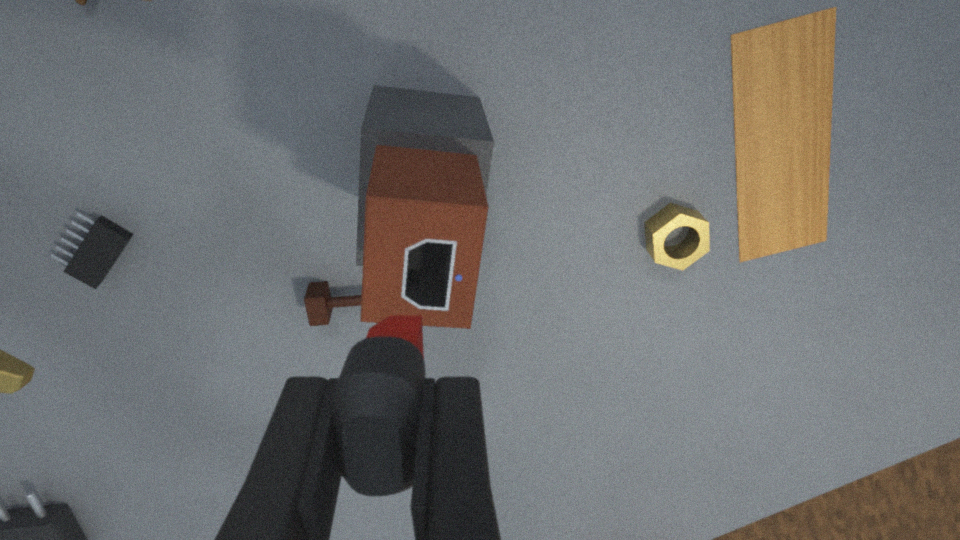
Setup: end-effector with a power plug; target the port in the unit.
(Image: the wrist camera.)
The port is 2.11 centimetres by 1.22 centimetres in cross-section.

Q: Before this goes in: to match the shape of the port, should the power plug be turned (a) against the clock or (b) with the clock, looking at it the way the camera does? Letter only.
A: b
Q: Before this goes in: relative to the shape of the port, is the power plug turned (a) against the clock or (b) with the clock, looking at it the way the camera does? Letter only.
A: a
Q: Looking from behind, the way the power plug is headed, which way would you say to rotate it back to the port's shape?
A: Clockwise.
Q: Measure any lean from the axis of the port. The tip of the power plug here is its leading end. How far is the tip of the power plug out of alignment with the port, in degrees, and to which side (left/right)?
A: 5.3 degrees, right
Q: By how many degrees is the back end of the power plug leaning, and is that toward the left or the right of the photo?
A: 5.3°, toward the left.
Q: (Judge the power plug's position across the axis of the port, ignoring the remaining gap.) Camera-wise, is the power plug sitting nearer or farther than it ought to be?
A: nearer
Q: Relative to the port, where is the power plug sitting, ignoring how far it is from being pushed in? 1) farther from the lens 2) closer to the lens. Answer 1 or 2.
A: 2
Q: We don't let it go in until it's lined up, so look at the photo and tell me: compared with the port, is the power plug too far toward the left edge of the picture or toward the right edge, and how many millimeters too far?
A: Toward the left edge, 7 mm
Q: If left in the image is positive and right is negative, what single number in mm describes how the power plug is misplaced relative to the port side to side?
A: +7 mm
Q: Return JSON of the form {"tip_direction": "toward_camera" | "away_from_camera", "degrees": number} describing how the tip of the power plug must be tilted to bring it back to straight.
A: {"tip_direction": "toward_camera", "degrees": 5.8}
